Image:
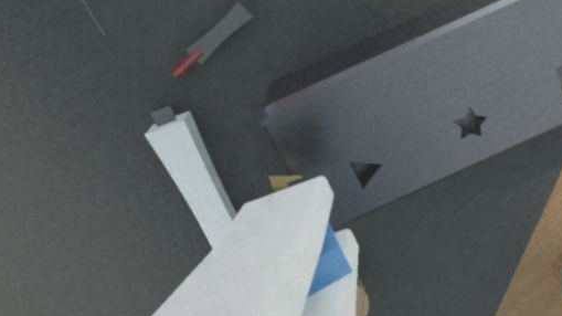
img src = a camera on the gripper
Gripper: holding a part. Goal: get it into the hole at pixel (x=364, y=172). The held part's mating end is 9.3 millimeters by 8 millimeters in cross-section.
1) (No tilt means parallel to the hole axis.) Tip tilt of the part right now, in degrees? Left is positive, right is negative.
+9.8°
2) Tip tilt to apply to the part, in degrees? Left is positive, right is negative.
-9.8°
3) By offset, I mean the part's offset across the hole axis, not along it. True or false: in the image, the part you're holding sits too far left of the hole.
True
